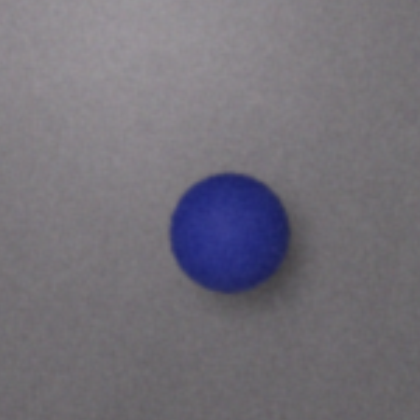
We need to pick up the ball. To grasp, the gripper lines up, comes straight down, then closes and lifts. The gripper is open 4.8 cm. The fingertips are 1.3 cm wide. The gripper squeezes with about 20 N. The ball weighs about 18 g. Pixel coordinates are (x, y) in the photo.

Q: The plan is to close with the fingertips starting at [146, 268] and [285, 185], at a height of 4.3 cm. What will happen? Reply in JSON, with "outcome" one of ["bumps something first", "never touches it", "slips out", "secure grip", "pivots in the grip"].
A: {"outcome": "never touches it"}
